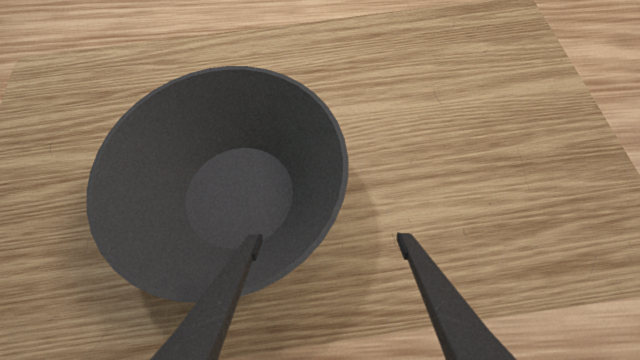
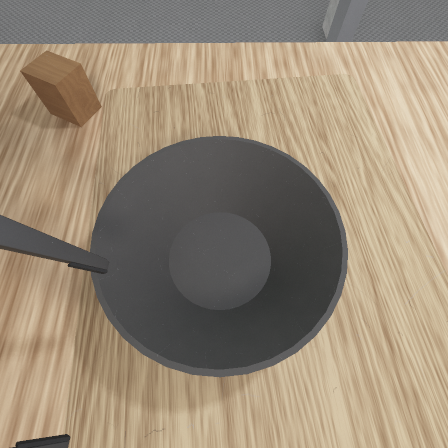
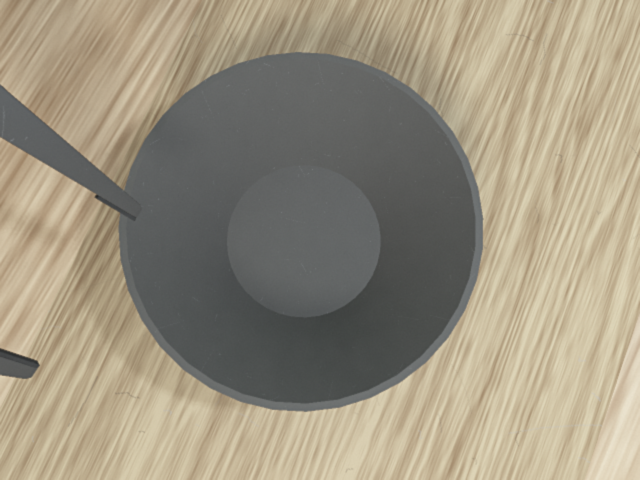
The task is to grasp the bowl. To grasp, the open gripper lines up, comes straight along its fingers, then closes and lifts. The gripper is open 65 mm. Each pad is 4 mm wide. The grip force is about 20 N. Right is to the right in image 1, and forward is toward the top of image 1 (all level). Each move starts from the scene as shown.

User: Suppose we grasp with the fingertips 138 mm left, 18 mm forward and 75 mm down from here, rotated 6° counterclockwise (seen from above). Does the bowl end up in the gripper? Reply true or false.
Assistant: false

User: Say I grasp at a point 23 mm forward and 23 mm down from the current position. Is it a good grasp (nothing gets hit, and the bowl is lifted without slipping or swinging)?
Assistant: No.

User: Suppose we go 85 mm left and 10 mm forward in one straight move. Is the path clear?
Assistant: Yes

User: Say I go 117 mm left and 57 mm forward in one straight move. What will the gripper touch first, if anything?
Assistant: Nothing

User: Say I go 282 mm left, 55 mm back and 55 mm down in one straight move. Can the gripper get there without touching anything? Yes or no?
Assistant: Yes
